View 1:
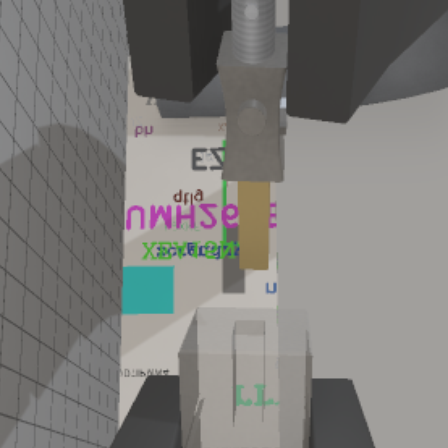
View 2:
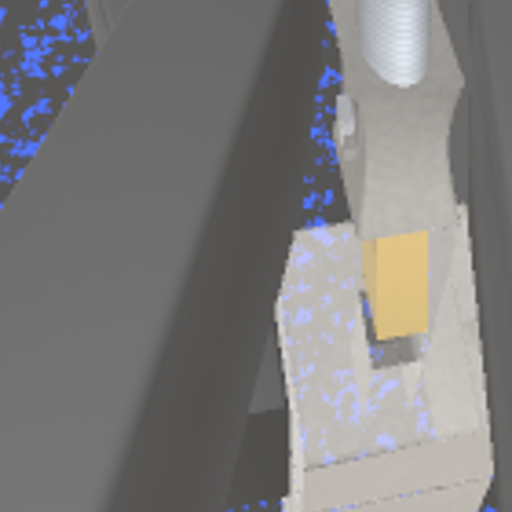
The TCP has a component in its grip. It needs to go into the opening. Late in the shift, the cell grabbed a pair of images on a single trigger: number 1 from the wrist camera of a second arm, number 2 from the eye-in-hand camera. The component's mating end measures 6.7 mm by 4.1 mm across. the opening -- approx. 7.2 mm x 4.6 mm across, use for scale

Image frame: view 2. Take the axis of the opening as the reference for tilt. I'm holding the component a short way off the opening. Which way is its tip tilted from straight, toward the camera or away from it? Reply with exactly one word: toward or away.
toward
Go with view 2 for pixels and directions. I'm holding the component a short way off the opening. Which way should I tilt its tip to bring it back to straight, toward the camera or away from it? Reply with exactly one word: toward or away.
away
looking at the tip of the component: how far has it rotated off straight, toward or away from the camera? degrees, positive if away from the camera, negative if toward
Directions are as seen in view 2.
-19.0°
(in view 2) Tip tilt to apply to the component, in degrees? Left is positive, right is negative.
+7.6°
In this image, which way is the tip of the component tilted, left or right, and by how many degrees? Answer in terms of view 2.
Right, 7.6 degrees
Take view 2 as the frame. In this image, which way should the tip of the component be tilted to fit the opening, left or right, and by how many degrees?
Left, 7.6 degrees
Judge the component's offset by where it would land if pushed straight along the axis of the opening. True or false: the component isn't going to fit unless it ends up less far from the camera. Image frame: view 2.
False
